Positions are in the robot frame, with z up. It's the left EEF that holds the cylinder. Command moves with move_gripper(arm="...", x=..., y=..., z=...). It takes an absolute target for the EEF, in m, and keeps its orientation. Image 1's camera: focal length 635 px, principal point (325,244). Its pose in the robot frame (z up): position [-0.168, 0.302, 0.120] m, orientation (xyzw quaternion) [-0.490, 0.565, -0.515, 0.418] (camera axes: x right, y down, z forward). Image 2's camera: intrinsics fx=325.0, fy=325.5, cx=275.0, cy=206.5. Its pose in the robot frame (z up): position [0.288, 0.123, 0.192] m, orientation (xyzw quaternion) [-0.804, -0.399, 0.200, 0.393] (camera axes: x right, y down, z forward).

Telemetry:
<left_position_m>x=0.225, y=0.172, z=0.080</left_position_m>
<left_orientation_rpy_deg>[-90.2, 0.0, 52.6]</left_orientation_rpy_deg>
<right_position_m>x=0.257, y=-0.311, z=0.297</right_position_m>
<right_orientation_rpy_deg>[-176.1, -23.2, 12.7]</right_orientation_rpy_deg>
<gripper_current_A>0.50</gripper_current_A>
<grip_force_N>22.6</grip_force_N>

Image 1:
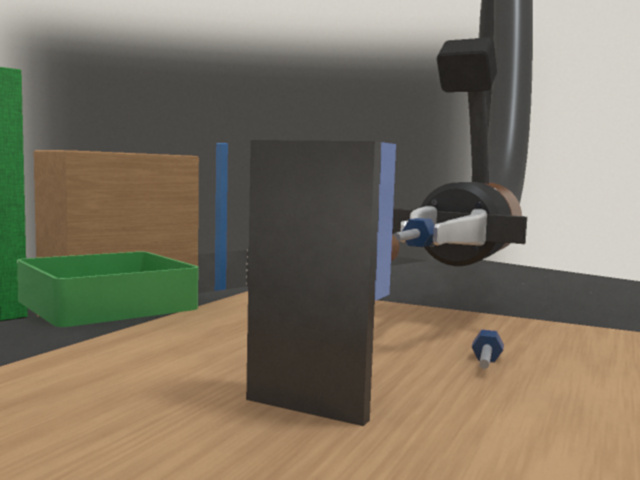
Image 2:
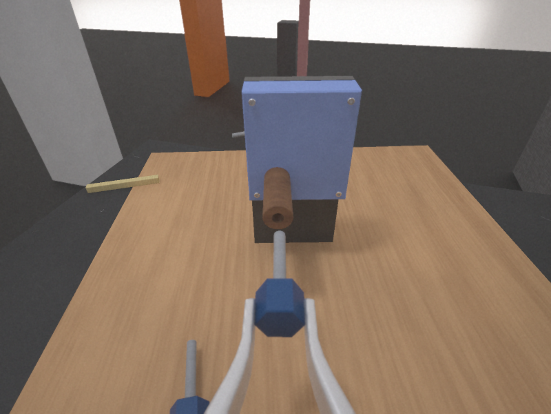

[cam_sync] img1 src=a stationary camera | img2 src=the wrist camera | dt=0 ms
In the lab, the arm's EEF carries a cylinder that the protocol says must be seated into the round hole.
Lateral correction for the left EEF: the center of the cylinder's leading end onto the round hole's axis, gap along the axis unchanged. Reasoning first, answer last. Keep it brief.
Now at x=0.225, y=0.172, z=0.080
Move by x=0.000, y=0.000, z=-0.004
x: 0.225 + 0.000 = 0.225
y: 0.172 + 0.000 = 0.172
z: 0.080 - 0.004 = 0.076
So: move_gripper(arm="left", x=0.225, y=0.172, z=0.076)

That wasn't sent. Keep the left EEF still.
move_gripper(arm="left", x=0.225, y=0.172, z=0.080)

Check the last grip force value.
22.6 N
